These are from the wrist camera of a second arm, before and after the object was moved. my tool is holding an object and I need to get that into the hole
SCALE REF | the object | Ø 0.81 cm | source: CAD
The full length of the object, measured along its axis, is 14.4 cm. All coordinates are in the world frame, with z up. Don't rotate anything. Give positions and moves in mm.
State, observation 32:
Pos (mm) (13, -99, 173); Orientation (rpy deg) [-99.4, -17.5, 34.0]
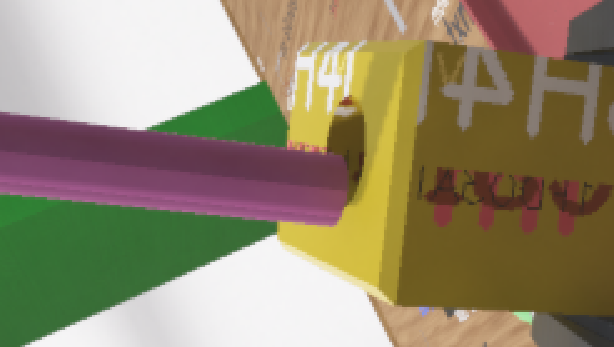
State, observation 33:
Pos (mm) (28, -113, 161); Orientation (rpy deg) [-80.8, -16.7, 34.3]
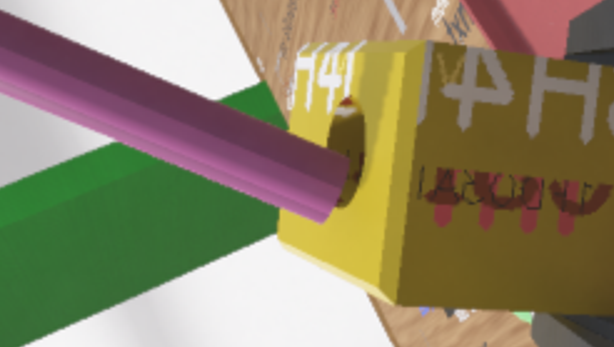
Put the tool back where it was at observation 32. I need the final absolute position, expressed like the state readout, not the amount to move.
(13, -99, 173)
